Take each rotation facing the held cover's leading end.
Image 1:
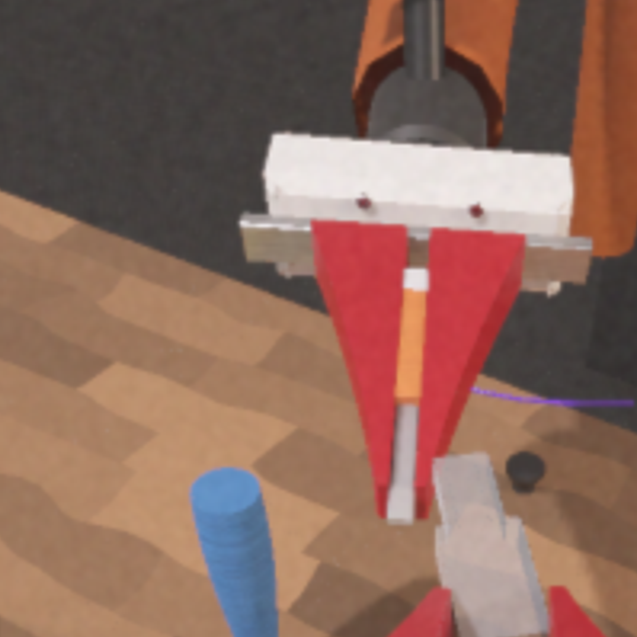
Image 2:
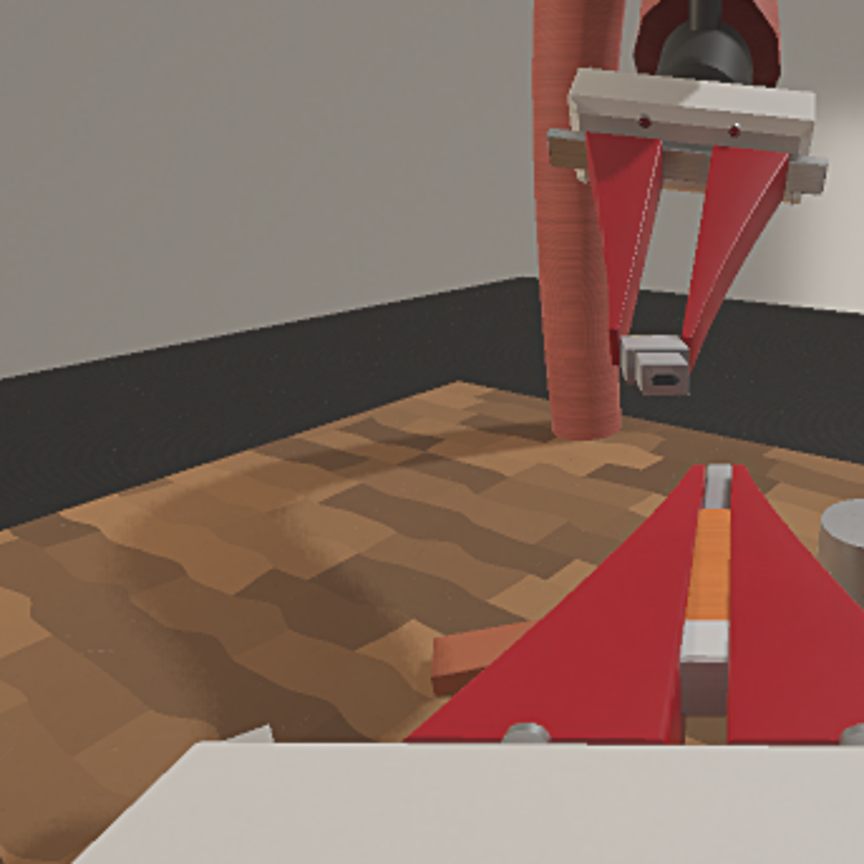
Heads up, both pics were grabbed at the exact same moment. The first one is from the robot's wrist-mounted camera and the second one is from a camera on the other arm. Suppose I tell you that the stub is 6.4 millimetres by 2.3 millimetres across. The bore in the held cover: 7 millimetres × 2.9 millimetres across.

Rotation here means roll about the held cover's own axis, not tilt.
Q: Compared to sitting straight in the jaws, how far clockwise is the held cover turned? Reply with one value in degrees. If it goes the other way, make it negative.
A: -5.2
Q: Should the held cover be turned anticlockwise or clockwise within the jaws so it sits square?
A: clockwise
